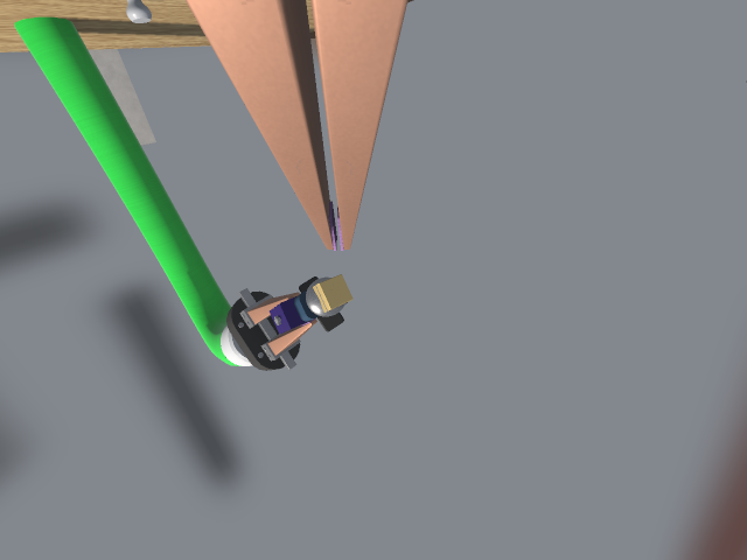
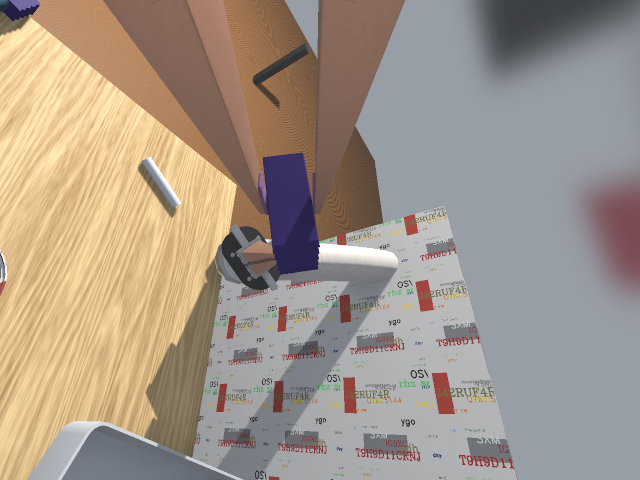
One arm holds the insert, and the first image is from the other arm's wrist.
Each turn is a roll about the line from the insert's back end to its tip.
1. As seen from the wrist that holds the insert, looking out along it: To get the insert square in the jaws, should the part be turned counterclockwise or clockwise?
Clockwise
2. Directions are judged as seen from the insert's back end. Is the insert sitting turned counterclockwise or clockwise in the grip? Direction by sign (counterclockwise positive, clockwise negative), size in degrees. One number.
9
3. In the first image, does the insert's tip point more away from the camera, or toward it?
Toward
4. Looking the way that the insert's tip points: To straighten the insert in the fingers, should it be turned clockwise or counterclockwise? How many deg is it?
Clockwise, 9 degrees
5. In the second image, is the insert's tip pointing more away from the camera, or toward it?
Away
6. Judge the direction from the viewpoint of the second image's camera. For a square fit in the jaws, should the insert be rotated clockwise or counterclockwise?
Clockwise
